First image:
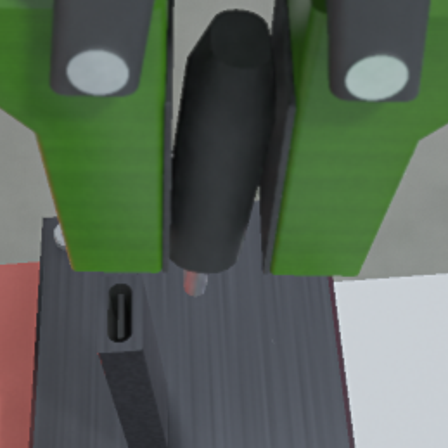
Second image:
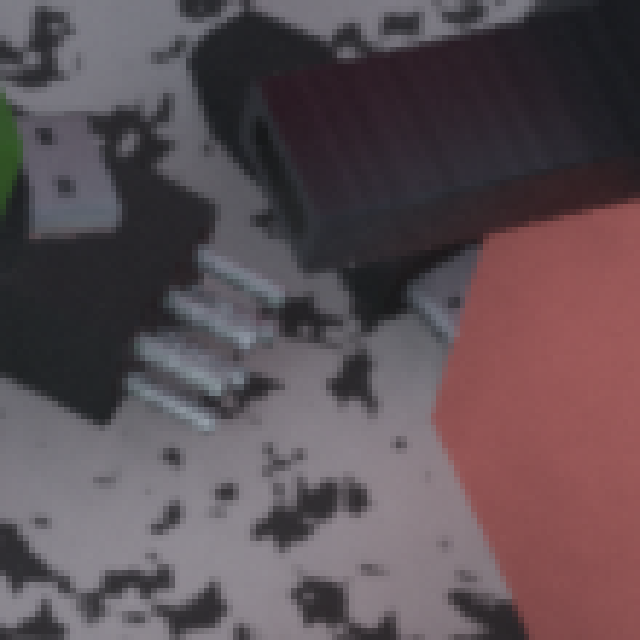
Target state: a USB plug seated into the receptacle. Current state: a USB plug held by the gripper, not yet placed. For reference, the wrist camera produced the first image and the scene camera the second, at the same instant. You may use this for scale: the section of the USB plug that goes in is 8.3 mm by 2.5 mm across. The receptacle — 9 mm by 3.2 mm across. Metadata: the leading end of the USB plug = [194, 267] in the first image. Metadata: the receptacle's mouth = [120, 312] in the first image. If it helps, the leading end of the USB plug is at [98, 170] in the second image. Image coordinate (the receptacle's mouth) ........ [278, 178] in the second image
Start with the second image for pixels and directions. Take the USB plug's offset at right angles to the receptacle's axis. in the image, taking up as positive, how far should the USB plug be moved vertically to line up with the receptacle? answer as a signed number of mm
-3 mm
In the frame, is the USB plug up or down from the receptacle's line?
It's up from the line in the frame.
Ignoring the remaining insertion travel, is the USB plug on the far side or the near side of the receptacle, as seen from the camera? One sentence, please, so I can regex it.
It is on the near side.
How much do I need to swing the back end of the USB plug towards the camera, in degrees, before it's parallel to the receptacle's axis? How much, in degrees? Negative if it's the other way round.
-9
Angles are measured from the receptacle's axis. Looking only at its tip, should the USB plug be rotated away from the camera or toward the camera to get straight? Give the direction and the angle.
Toward the camera, 9°
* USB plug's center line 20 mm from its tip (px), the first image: [217, 152]
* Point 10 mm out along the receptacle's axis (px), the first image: [108, 269]
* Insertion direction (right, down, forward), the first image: [0.10, 0.57, 0.82]
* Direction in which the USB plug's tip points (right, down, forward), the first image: [-0.10, 0.58, 0.81]
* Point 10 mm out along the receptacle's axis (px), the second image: [128, 212]
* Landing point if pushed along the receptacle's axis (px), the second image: [330, 118]
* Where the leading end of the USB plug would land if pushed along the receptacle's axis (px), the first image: [204, 333]
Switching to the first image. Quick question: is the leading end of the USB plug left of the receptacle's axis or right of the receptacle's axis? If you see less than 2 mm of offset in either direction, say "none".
Right
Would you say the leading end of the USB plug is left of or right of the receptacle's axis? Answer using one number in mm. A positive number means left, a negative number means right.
-10
